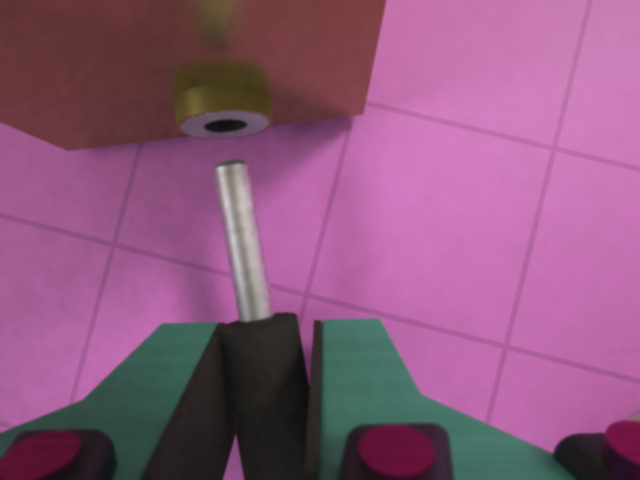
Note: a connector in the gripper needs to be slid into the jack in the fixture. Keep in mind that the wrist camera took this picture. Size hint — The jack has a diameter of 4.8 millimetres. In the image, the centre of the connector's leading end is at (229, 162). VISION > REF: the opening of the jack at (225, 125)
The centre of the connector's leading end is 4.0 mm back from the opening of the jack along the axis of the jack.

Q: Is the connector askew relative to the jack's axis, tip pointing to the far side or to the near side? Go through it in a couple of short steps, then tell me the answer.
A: Tip at (229, 162)
30 mm back along its center line: (275, 425)
If it were straight, that would be at (259, 437)
The difference has a component of 7.0 px to the far side
At about 2.96 px/mm, that's 7.0 / 2.96 = 2.4 mm
Its rear end leans asin(2.4 / 30) = 5° that way, so its tip points to the near side
=> Near side
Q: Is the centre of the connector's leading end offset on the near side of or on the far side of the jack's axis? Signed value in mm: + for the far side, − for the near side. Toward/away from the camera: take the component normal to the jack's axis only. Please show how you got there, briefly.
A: Tip at (229, 162), jack at (225, 125)
Gap along the axis ≈ 4.0 mm
Pushed straight in, it lands at (225, 126)
Its miss has a component of 0.3 px to the far side
Scale that way ≈ 2.79 px/mm
Offset = 0.3 / 2.79 = 0.1 mm
=> 0.1
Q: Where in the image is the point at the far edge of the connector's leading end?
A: (229, 164)
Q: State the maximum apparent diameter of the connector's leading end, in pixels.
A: 26 px
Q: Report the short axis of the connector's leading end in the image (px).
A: 4 px
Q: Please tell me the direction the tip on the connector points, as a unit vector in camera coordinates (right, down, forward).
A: [-0.16, -0.99, -0.05]
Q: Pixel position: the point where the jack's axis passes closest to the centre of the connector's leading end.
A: (229, 161)
